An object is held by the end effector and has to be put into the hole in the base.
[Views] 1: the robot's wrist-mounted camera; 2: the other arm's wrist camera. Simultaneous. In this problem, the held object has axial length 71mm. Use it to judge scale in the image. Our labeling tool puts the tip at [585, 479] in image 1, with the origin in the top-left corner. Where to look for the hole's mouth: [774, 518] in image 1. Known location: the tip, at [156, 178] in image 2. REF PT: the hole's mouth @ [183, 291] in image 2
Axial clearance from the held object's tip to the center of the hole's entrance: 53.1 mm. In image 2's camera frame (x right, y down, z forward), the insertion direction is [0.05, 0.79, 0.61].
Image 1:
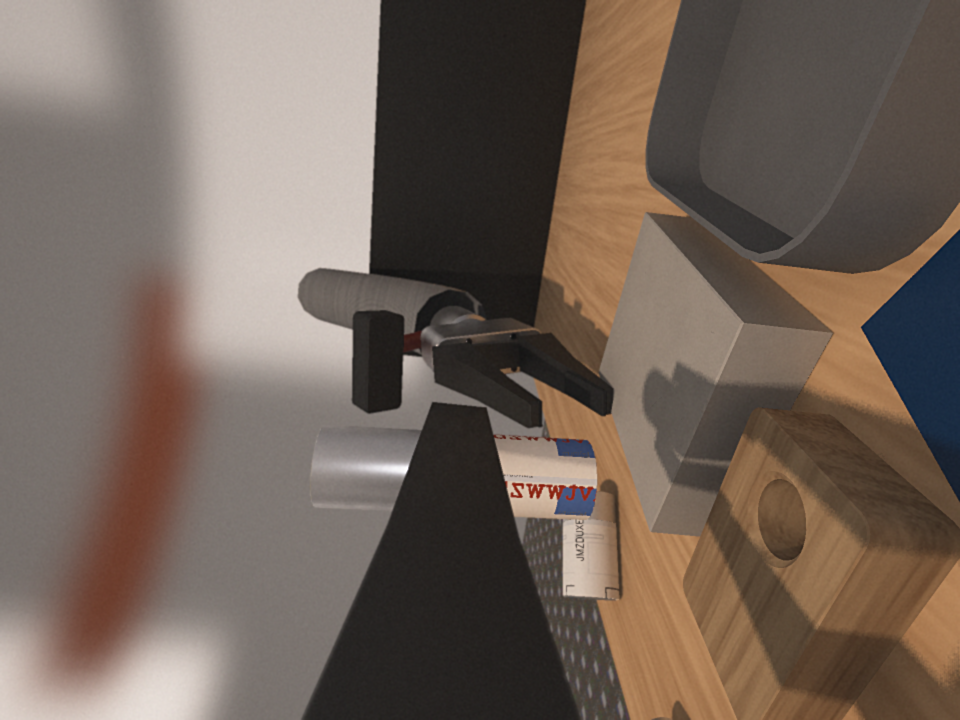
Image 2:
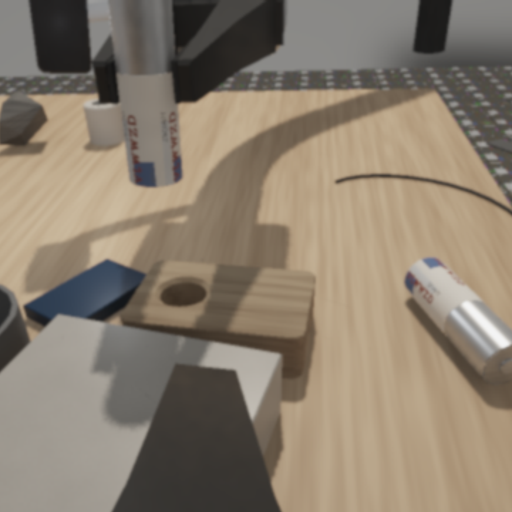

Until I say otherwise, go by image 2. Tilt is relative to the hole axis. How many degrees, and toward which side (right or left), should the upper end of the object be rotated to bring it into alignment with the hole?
2° to the left
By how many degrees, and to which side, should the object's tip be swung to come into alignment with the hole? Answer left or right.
2 degrees, right
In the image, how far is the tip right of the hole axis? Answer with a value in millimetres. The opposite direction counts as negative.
-5.7
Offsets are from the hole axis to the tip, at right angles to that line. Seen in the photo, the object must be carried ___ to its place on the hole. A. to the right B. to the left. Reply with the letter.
A
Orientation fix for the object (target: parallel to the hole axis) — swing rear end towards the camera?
Yes
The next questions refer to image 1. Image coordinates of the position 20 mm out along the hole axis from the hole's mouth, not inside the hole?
[703, 511]
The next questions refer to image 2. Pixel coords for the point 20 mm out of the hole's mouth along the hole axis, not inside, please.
[178, 251]
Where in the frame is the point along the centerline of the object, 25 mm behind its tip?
[150, 111]
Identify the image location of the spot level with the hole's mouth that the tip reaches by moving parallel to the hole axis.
[170, 292]
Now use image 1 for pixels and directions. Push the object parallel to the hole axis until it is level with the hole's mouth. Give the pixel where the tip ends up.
[776, 497]
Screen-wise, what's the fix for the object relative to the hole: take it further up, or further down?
Take it further down on the screen.
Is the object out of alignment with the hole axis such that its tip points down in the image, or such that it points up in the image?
Up
